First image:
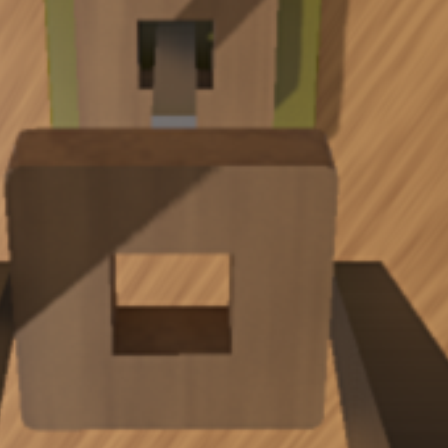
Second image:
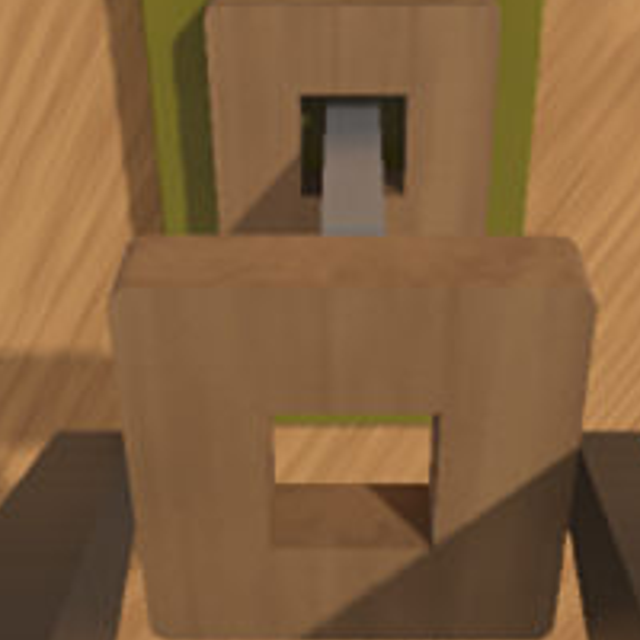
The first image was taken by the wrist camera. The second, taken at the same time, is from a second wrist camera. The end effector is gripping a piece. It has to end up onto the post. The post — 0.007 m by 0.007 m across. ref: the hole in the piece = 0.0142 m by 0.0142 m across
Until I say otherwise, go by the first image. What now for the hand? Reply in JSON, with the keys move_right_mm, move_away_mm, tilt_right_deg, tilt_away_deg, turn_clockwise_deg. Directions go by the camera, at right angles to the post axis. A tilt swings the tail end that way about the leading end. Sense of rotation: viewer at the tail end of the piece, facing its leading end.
{"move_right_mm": -0.1, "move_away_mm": 0.0, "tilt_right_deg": 0, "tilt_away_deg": 0, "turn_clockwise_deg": 0}

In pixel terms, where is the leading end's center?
(172,258)

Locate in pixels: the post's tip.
(174,136)

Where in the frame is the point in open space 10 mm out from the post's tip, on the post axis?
(173,169)

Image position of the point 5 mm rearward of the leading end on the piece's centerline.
(172,283)

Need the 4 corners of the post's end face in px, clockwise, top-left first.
(151,116), (196,116), (196,156), (151,156)

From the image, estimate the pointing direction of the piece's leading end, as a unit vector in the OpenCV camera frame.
[0.00, -0.35, 0.94]

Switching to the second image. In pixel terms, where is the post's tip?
(353,257)

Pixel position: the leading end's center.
(352,421)

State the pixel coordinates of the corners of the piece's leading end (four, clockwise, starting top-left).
(122,233), (581,234), (540,574), (164,573)

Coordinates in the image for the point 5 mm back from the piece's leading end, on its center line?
(352,454)

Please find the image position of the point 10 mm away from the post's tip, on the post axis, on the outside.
(353,301)

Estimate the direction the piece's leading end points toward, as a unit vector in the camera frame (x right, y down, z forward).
[0.00, -0.58, 0.82]

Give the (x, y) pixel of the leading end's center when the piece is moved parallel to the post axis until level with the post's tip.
(352,257)

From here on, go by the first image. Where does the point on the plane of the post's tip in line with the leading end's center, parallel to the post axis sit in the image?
(174,136)
